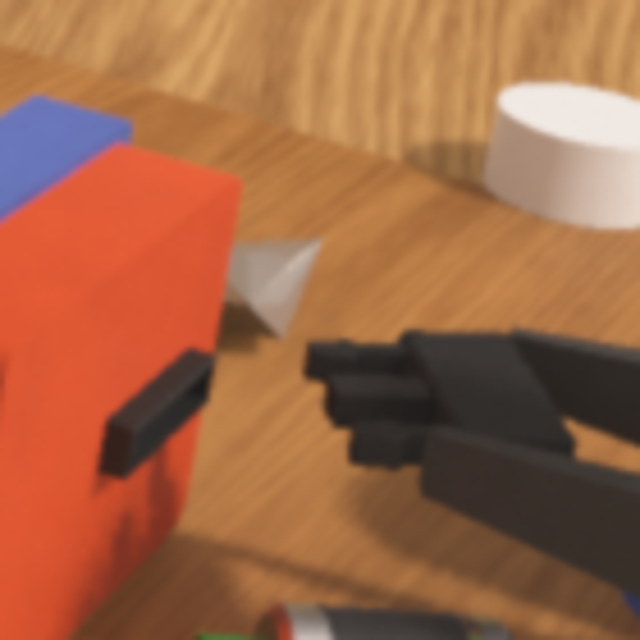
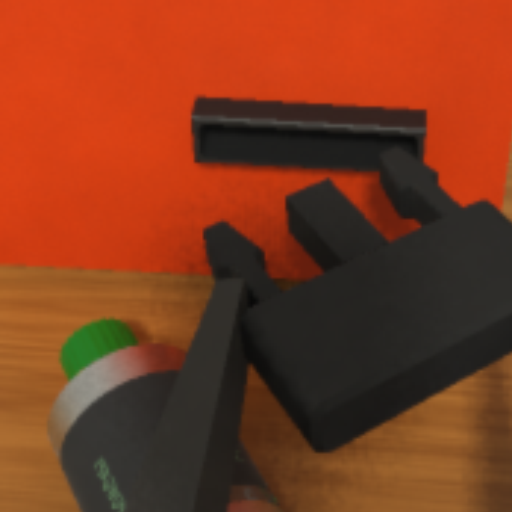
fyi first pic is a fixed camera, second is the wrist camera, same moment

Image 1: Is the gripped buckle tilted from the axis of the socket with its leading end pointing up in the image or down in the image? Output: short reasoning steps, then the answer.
Leading end at (329, 402)
30 mm back along its center line: (490, 405)
If it were straight, that would be at (491, 453)
The difference has a component of 47.4 px up in the image
At about 5.61 px/mm, that's 47.4 / 5.61 = 8.4 mm
Its tail end leans asin(8.4 / 30) = 16° that way, so its leading end points down in the image
Answer: down

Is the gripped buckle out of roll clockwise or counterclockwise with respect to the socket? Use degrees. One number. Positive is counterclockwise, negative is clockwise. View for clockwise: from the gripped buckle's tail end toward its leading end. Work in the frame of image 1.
4

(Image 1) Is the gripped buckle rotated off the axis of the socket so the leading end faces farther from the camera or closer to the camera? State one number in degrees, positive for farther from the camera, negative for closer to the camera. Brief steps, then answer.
If it were straight, the gripped buckle would be seen about 77° from end-on
It's seen about 108° from end-on
Its tail end leans 108 - 77 = 31° farther from the camera, so its leading end points closer to the camera
Answer: -31

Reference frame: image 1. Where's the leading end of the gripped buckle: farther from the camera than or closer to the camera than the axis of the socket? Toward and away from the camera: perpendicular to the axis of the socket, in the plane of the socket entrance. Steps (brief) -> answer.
Image 1: leading end at (329, 402), socket at (173, 417)
Image 2: leading end at (306, 202), socket at (308, 147)
Let g be the gap along the axis, d the offset away from image 1's camera, and s the offset downward in image 1
s ≈ -11.2 mm
In image 1 it looks 25.5 mm out along the axis: 0.96 g + 0.27 d = 25.5
In image 2 it looks 0.9 mm across the axis (right is positive): 0.95 d - 0.32 s = 0.9
Solving: g = 27.4 mm, d = -2.8 mm
Answer: closer

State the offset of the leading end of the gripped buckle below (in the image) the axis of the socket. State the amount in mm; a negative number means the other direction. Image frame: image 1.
-11.2
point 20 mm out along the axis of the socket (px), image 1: (275, 450)
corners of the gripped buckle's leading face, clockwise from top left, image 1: (307, 339), (358, 432), (351, 467), (301, 373)
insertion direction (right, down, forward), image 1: [-0.87, -0.26, 0.42]
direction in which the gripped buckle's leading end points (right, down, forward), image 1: [-0.99, -0.03, -0.11]
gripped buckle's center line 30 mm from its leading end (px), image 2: (416, 323)
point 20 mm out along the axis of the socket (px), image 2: (297, 224)
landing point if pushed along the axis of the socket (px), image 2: (321, 95)
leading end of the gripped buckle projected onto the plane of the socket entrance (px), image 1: (187, 357)
